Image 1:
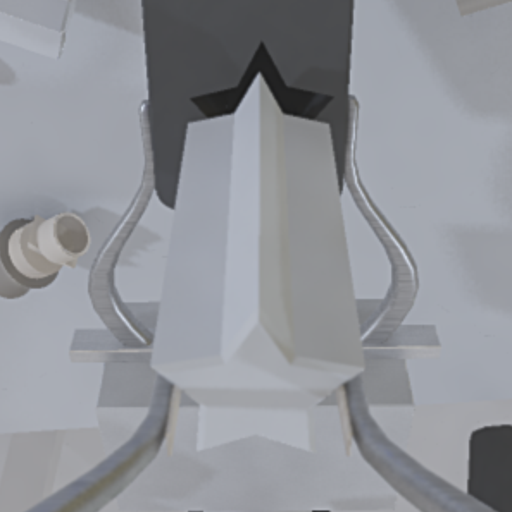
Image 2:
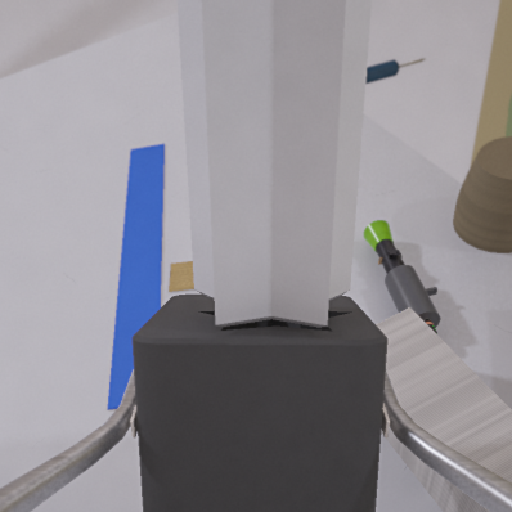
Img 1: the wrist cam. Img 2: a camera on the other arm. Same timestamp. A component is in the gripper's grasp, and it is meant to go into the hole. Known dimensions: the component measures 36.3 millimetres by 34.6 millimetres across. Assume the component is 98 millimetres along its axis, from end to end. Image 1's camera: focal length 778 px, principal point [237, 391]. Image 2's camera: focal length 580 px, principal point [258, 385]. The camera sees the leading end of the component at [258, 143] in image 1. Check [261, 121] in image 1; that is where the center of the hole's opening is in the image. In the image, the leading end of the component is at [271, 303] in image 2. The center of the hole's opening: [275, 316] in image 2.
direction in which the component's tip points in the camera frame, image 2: [0.00, 0.88, 0.48]
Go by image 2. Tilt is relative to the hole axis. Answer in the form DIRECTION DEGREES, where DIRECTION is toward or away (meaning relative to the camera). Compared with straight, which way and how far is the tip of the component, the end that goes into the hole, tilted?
away 11.3
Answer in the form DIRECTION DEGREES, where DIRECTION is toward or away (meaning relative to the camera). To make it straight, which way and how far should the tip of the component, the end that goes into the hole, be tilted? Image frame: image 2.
toward 11.3
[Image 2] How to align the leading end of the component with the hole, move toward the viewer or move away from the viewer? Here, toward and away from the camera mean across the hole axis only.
away
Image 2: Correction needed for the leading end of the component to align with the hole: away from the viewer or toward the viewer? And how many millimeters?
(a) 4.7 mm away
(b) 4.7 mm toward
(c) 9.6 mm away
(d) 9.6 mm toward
a
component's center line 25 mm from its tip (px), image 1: [258, 189]
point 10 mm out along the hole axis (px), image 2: [275, 273]
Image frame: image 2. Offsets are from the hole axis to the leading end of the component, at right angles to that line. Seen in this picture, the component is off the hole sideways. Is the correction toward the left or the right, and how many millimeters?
Toward the right, 0.9 mm
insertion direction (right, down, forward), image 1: [0.02, -0.53, 0.85]
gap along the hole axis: 3.8 mm
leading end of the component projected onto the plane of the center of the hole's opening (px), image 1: [258, 139]
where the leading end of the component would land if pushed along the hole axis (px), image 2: [271, 320]
